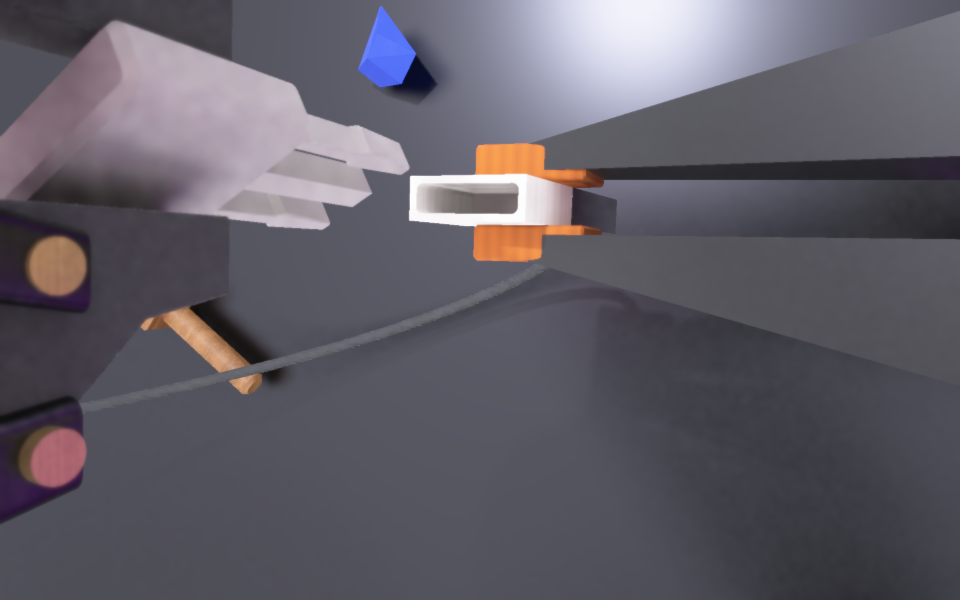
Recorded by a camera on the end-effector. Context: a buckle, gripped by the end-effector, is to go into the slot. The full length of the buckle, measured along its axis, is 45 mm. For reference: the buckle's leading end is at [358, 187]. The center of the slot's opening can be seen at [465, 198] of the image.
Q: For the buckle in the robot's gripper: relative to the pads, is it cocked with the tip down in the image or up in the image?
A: Down
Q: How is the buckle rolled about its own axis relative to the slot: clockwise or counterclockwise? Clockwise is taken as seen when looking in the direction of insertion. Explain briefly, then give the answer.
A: Across its tip, its midline runs from [353, 174] to [364, 200]
Matched to the slot, that would run from [359, 172] to [358, 202]
So it's rolled about 30° counterclockwise
=> Counterclockwise
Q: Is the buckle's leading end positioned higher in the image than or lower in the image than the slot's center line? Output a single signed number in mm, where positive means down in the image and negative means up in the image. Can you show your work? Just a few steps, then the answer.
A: Tip at [358, 187], slot at [465, 198]
Gap along the axis ≈ 29.4 mm
Pushed straight in, it lands at [456, 202]
Its miss has a component of 5.9 px down in the image
Scale that way ≈ 5.6 px/mm
Offset = 5.9 / 5.6 = 1.1 mm
=> 1.1
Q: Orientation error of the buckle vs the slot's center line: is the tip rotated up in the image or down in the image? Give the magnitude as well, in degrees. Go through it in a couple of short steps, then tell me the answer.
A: Tip at [358, 187]
30 mm back along its center line: [186, 152]
If it were straight, that would be at [190, 161]
The difference has a component of 8.1 px up in the image
At about 9.43 px/mm, that's 8.1 / 9.43 = 0.9 mm
Its tail end leans asin(0.9 / 30) = 2° that way, so its tip points down in the image
=> Down, 2 degrees
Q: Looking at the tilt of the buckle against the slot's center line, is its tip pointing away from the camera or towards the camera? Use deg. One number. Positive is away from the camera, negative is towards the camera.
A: -1
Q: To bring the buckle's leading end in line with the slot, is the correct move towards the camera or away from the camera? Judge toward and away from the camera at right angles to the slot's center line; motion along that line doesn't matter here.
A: Towards
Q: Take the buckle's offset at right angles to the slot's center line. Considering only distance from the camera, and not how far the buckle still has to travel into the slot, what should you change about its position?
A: Move it closer to the camera
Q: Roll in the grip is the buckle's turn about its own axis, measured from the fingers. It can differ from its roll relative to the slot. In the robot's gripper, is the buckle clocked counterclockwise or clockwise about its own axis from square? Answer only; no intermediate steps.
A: Counterclockwise
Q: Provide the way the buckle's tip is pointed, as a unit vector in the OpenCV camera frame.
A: [0.47, -0.01, 0.88]
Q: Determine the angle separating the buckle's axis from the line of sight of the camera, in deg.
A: 38 degrees
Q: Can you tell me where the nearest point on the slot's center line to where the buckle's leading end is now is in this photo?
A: [369, 181]
